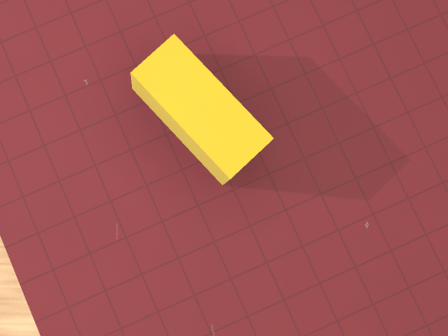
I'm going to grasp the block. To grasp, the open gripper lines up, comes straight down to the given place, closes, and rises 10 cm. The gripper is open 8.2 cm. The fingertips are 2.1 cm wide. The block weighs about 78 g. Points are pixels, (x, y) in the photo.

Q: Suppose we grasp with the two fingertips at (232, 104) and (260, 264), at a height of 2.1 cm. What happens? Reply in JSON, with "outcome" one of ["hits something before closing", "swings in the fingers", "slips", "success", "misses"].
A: {"outcome": "hits something before closing"}
